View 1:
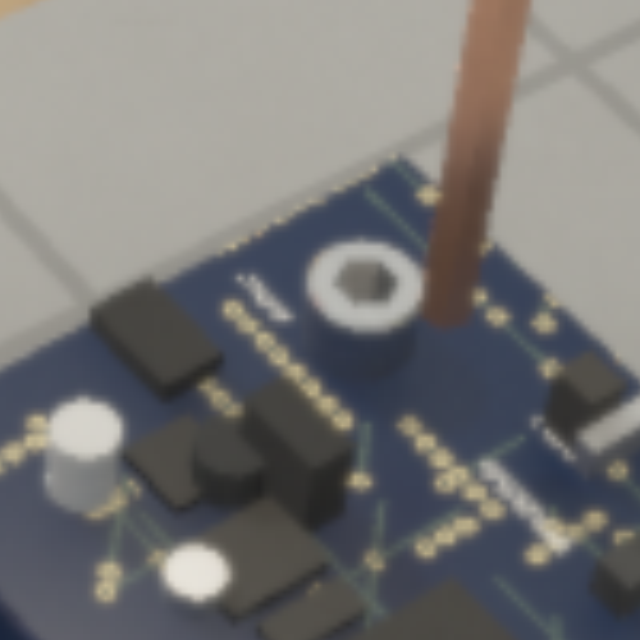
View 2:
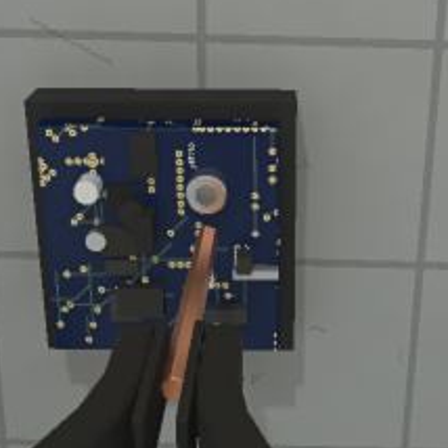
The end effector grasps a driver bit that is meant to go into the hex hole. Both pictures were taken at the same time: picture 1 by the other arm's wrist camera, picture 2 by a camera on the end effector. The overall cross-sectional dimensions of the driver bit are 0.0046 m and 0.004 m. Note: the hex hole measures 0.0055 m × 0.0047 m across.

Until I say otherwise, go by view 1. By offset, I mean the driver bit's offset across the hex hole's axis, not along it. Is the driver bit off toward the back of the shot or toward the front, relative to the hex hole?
Toward the front
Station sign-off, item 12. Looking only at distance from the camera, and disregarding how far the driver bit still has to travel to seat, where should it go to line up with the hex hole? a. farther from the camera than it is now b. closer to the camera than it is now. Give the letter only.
a
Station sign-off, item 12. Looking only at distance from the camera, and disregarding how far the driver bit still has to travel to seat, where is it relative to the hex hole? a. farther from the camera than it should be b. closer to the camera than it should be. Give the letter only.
b
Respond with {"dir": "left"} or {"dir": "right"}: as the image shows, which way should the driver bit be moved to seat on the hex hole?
{"dir": "left"}
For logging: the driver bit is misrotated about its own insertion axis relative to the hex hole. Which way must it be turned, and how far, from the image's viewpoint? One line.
clockwise 14 degrees
